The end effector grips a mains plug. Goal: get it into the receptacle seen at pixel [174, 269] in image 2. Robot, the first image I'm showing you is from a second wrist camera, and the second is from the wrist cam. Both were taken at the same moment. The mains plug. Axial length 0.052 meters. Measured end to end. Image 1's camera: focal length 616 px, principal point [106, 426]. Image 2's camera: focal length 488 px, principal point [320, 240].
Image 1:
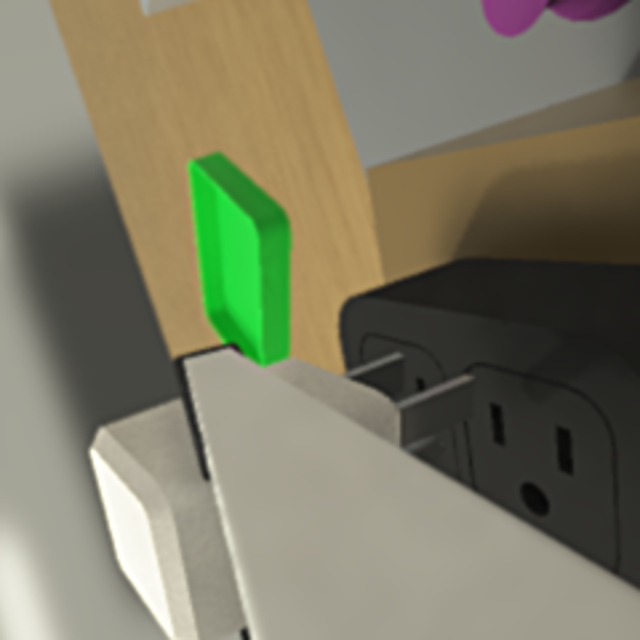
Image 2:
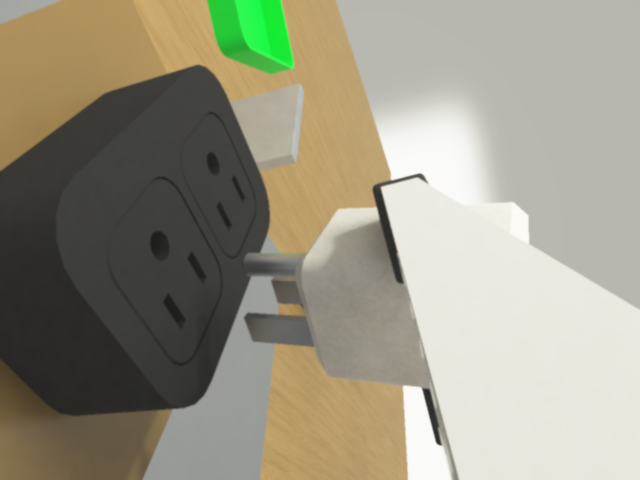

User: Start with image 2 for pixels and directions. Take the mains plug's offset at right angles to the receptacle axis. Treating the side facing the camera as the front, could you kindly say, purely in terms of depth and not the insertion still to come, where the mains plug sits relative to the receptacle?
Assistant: Behind it

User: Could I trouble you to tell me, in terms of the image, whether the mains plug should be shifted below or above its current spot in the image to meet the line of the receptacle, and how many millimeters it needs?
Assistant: Above, 6 mm

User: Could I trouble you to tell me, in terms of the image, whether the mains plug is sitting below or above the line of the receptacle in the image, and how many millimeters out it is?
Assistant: Below, 6 mm

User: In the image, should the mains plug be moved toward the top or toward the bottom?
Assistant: Top

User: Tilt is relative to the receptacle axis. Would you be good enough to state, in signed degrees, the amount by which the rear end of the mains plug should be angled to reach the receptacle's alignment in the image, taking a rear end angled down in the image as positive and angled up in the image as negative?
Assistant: -9°

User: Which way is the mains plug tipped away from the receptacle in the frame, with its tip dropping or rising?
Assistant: rising

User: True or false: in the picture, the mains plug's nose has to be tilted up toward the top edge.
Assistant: False

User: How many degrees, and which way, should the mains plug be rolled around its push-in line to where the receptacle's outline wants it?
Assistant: 7° counterclockwise.

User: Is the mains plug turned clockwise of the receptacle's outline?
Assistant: Yes.

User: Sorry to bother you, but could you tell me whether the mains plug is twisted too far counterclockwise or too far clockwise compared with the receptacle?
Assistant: Clockwise

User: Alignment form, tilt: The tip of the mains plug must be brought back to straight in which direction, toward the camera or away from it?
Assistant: The tip must be brought back 7° toward the camera.

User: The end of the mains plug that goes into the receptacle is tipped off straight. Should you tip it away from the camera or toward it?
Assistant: toward

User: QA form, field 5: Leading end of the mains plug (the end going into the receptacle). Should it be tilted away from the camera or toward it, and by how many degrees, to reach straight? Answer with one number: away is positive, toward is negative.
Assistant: -7°
